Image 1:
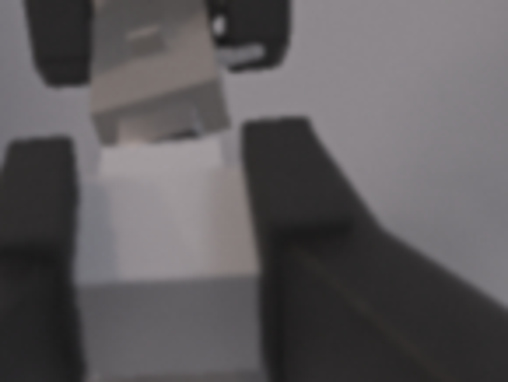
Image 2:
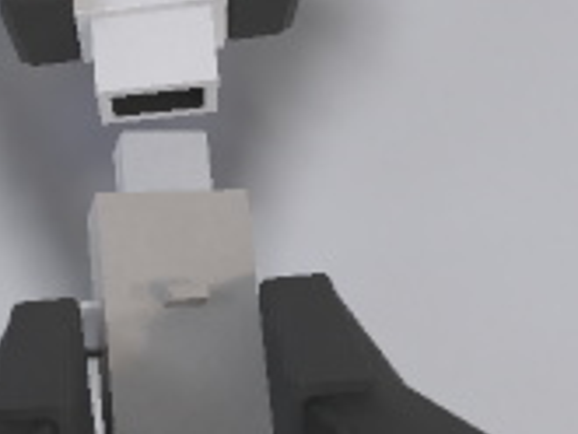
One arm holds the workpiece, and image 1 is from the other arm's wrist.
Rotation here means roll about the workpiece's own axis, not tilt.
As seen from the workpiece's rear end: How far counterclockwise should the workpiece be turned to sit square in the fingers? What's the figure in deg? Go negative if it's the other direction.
+13
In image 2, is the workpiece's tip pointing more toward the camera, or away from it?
away
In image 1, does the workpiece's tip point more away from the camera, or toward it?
toward
